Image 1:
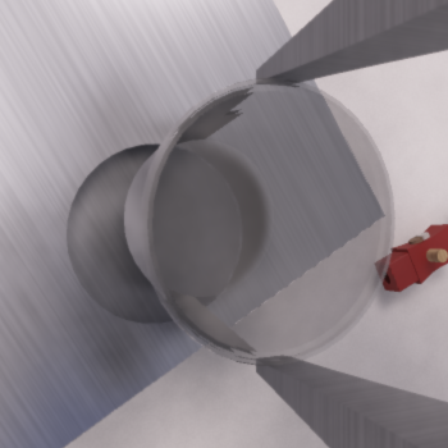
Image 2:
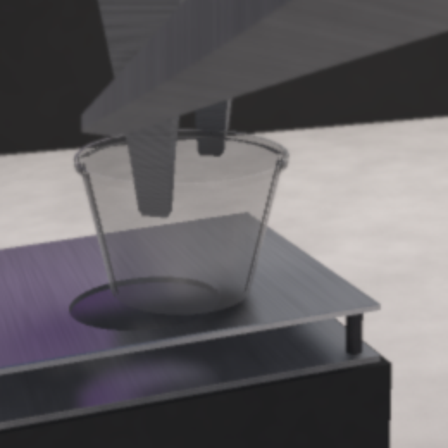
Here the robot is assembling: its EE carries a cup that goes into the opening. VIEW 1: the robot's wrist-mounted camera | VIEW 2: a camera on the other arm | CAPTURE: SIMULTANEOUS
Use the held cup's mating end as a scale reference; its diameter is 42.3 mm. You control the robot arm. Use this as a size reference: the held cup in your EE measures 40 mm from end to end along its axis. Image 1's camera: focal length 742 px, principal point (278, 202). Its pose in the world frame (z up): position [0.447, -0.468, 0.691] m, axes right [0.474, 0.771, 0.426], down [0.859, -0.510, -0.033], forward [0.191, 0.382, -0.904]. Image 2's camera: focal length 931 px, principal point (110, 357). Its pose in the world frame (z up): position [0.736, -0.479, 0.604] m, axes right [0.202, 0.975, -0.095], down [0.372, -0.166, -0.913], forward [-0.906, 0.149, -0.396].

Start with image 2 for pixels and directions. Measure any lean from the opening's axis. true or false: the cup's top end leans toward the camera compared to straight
true
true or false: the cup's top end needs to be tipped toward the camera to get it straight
false
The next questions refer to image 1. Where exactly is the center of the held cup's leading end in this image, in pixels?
(203, 218)
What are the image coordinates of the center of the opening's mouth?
(159, 233)
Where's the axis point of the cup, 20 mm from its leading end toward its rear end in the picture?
(238, 219)
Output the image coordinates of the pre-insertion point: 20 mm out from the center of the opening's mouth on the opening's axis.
(183, 234)
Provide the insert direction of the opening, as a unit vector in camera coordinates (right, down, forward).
[-0.43, 0.03, 0.90]
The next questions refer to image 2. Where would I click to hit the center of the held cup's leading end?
(180, 286)
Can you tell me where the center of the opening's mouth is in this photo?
(144, 301)
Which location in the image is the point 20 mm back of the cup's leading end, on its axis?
(180, 222)
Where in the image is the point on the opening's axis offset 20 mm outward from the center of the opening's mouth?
(138, 238)
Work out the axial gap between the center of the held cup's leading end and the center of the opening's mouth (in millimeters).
3.9
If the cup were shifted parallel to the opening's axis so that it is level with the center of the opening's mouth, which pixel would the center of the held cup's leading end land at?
(181, 298)
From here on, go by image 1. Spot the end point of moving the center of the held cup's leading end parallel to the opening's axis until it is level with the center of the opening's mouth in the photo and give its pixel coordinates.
(198, 218)
